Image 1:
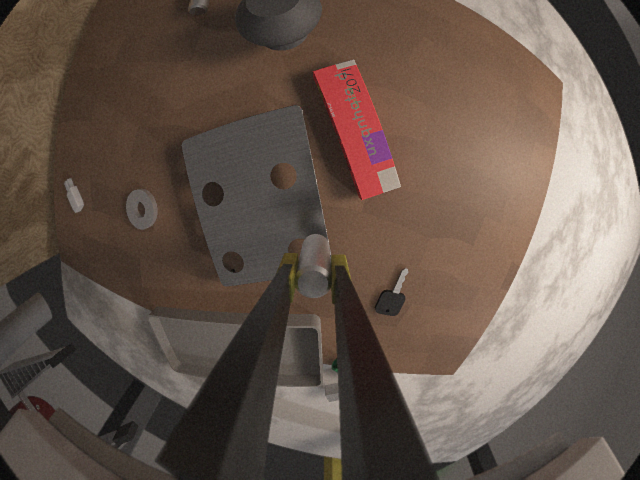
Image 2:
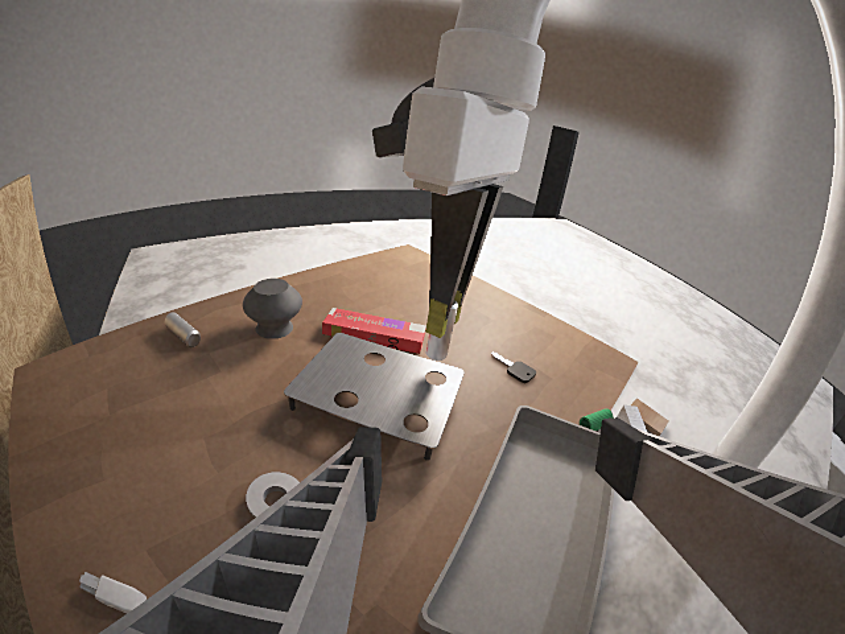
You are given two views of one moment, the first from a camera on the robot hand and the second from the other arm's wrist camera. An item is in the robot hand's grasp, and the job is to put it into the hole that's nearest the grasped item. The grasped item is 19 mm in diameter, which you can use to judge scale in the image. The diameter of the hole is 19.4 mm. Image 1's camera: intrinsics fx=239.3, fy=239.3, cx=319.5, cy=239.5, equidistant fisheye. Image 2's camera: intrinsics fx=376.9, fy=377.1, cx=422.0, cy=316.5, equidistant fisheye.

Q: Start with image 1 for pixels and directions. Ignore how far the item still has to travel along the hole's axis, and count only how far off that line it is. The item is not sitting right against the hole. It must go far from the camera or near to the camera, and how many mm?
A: Far from the camera, by 10 mm.
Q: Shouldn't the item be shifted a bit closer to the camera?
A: No
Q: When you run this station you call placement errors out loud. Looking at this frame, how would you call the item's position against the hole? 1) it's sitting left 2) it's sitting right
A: 2
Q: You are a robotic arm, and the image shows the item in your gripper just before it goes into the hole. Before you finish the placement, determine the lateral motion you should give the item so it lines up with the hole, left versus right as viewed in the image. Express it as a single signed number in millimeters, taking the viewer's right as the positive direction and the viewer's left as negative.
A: -11 mm
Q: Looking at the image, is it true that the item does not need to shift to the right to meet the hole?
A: Yes
